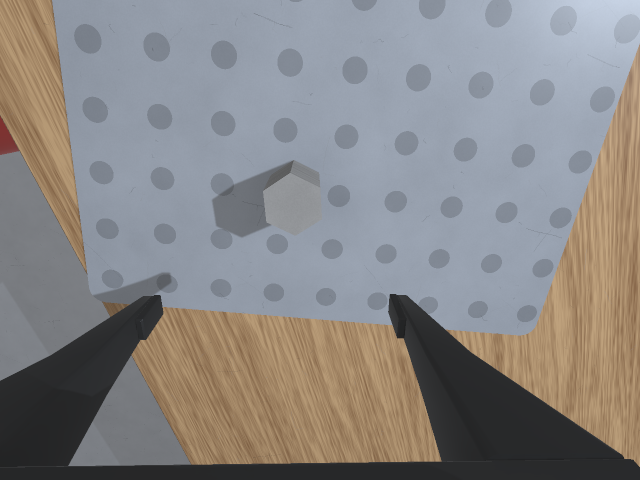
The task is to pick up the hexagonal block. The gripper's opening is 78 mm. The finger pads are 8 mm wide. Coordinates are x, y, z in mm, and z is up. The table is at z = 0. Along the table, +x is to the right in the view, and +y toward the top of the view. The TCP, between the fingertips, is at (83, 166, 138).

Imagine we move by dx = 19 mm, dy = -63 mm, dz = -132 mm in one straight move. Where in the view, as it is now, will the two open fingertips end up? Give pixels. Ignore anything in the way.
(268, 284) and (375, 284)

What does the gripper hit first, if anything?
Nothing

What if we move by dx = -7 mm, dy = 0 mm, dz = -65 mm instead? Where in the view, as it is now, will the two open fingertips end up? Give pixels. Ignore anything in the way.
(196, 236) and (351, 236)

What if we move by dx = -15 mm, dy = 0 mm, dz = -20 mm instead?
(142, 277) and (340, 276)
